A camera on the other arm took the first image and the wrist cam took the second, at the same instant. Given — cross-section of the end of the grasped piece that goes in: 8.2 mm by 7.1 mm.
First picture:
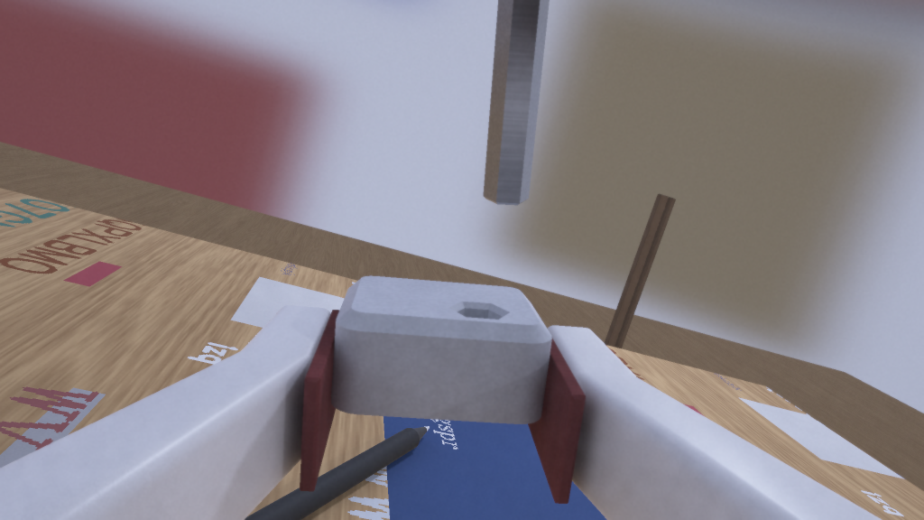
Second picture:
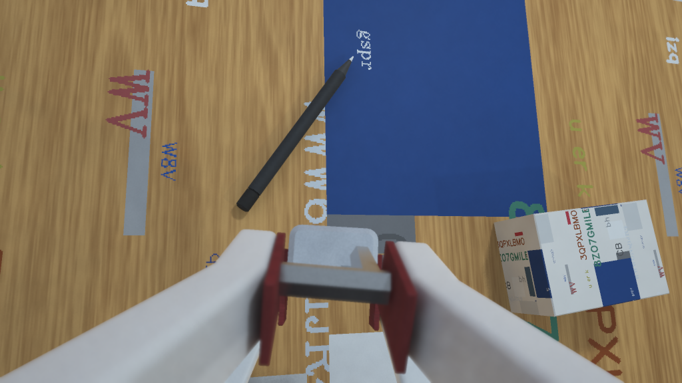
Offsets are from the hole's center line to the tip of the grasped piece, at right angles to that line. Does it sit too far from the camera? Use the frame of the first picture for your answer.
Yes.
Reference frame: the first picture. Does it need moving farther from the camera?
No.
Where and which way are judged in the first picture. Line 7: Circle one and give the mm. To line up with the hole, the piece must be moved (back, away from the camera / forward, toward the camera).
Forward, toward the camera, 8.3 mm
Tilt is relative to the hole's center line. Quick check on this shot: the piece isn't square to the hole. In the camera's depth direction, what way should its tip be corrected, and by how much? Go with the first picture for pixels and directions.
Toward the camera, 10°
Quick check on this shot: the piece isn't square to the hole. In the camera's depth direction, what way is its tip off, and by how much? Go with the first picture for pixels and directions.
Away from the camera, 10°
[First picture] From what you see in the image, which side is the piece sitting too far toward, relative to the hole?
The right
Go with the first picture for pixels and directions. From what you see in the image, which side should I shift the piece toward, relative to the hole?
The left
